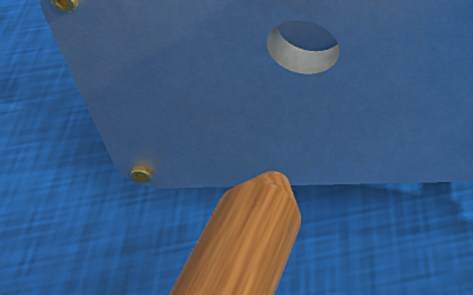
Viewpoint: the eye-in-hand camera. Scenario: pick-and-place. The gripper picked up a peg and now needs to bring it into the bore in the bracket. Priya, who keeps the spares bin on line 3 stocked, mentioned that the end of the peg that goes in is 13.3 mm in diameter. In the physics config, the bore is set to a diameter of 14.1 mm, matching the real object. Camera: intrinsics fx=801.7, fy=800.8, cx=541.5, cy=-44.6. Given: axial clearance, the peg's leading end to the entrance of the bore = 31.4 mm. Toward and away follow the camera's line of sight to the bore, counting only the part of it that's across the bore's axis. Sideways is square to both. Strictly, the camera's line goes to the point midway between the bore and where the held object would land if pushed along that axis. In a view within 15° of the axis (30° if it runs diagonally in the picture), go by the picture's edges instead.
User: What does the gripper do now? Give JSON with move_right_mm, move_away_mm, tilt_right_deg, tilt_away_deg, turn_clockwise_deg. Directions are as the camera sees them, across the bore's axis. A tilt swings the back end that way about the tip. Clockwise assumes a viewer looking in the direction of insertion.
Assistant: {"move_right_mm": -2.6, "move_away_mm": -1.8, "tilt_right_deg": 5, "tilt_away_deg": 10, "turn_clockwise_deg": 0}

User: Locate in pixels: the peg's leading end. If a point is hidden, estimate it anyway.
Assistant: (274, 183)

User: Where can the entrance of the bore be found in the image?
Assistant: (303, 47)

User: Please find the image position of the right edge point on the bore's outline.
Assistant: (338, 57)

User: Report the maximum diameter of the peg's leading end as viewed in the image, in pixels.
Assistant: 31

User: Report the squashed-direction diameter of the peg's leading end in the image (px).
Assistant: 23

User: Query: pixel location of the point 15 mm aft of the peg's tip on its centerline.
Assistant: (244, 248)

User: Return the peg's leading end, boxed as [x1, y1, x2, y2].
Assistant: [259, 171, 289, 194]

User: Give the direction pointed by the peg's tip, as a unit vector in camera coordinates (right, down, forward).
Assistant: [0.00, -0.40, 0.92]

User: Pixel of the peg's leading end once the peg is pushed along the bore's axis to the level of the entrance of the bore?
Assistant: (313, 57)

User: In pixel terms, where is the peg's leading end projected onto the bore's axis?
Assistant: (261, 172)

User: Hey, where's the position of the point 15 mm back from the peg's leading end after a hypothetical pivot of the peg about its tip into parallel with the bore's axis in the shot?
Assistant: (249, 261)

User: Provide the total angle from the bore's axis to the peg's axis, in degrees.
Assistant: 11.2
